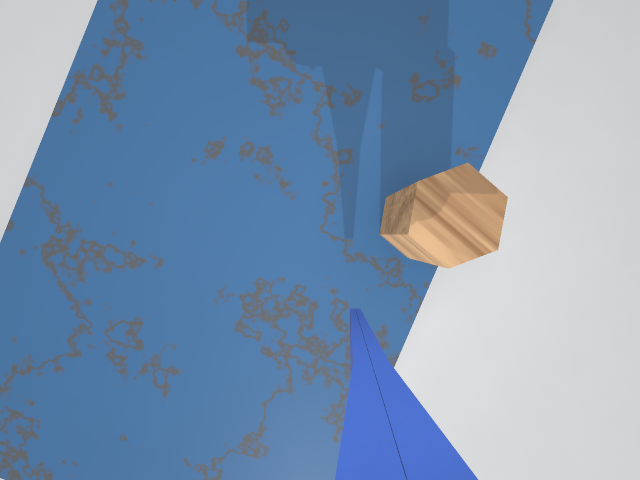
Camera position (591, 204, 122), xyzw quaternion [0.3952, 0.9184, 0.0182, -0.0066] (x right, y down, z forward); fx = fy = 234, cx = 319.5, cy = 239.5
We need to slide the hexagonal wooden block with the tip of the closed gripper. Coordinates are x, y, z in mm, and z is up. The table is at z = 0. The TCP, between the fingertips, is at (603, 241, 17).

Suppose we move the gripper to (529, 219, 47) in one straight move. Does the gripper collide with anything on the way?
Yes
